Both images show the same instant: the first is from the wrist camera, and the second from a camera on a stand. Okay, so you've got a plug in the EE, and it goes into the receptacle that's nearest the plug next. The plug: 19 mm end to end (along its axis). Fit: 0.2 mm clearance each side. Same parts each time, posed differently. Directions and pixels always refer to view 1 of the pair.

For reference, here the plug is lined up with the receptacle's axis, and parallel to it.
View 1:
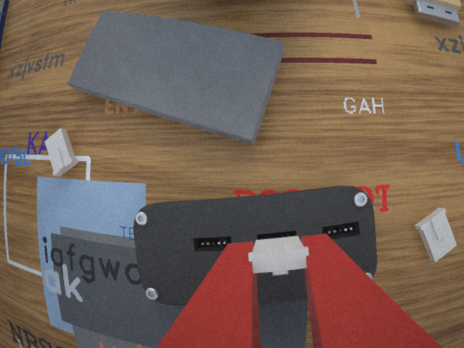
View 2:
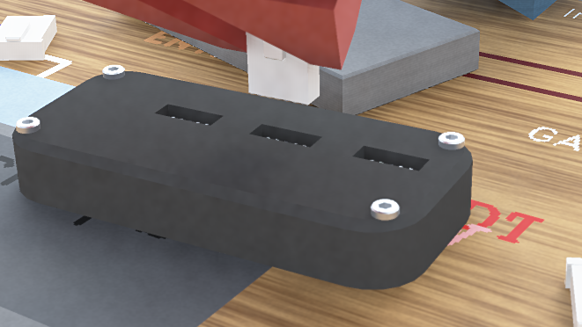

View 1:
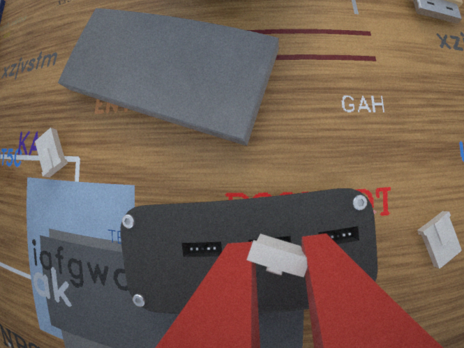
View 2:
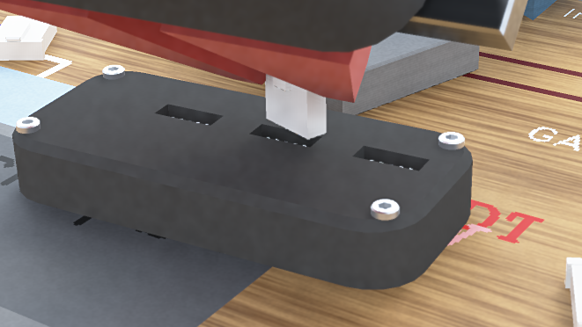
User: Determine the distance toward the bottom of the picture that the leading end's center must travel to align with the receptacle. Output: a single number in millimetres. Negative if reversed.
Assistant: 0.1
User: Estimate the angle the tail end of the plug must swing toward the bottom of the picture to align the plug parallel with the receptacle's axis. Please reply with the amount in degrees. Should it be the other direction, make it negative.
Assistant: 2
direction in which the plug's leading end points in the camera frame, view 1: [0.07, 0.23, 0.97]
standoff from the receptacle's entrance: 2.4 mm
